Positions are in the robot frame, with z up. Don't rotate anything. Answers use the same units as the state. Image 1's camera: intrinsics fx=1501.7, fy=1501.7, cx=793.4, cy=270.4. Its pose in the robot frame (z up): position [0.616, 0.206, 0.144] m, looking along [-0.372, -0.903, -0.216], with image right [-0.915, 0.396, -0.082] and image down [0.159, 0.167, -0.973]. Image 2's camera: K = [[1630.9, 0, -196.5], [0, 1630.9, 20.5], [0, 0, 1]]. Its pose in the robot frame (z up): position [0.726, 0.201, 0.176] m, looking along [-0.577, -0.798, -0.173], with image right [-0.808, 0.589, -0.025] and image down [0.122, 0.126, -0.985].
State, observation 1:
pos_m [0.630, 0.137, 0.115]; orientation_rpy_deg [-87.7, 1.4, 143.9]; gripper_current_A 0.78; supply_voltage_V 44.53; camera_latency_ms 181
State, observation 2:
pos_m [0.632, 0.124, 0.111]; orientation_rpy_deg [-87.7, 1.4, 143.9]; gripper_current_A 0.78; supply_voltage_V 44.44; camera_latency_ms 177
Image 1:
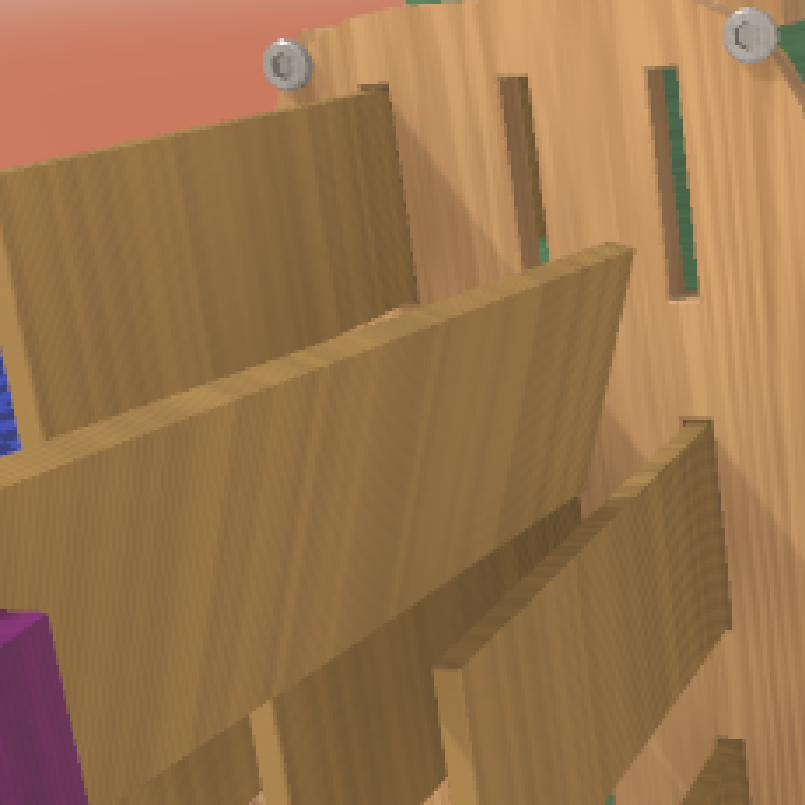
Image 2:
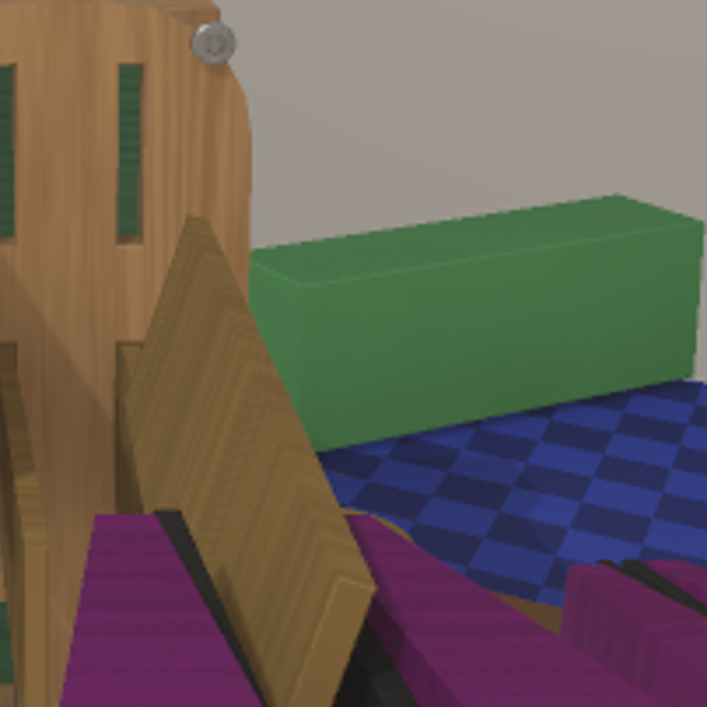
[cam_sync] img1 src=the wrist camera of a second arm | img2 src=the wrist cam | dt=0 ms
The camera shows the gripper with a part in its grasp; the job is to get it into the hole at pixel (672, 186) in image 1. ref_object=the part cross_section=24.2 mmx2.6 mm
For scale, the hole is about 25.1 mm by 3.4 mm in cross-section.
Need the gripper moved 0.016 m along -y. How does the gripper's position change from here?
[0.000, -0.016, 0.000]
